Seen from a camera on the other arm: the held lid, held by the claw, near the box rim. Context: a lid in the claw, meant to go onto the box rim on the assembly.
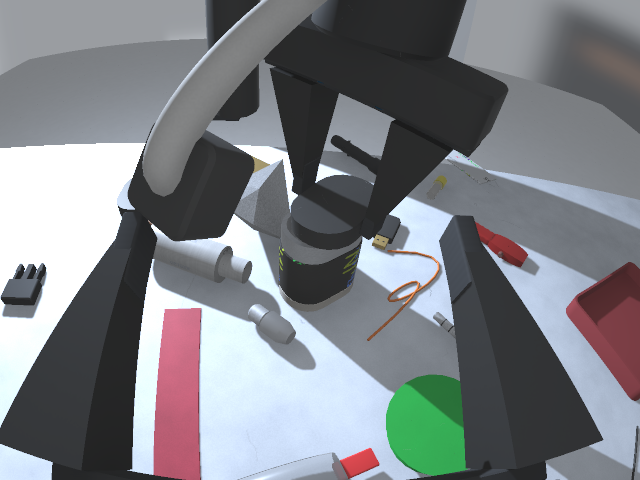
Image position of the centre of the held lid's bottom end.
(336, 217)

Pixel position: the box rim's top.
(323, 221)

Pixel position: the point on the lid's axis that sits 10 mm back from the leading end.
(336, 205)

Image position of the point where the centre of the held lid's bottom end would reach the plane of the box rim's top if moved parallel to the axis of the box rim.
(335, 223)

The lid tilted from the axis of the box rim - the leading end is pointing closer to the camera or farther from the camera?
farther

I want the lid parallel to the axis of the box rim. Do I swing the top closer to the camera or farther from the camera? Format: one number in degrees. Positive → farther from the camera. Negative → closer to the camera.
2

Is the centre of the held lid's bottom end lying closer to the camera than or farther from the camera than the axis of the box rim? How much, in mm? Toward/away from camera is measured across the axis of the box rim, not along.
0.3 mm closer

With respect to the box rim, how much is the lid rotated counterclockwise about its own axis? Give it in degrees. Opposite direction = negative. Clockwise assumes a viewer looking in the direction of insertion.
14

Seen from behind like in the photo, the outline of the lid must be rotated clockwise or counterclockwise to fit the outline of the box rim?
clockwise

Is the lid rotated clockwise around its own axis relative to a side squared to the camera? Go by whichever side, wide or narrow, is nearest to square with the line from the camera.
yes

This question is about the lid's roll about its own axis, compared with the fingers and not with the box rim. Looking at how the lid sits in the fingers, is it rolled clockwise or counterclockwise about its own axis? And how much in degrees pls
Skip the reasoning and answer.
0°

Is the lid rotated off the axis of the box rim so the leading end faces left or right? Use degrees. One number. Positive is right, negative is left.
4

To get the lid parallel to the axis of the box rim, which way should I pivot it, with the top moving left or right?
right
